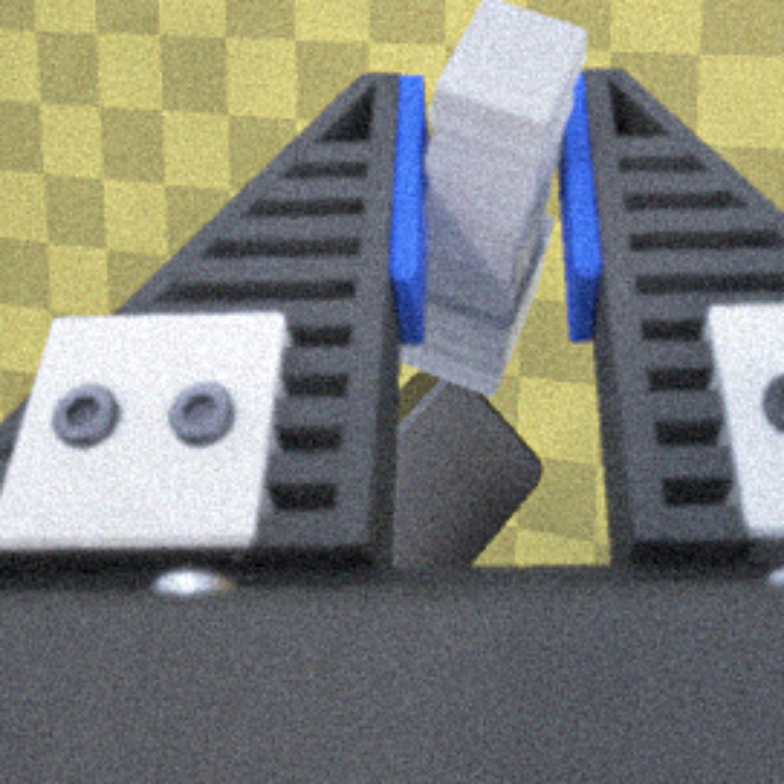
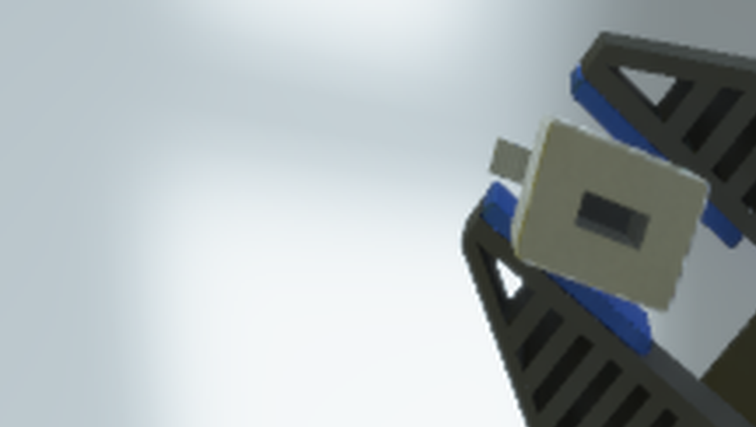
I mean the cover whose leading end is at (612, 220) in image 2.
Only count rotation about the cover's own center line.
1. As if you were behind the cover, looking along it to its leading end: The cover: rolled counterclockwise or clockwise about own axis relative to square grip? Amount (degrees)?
Clockwise, 21°
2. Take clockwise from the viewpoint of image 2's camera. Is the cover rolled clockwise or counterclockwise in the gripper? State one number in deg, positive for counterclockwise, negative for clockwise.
21
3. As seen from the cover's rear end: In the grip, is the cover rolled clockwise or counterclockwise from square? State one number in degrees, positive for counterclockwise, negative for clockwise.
-21
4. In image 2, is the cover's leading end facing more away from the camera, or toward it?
Toward
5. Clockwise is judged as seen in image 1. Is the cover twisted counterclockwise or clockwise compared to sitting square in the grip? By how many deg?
Clockwise, 21°
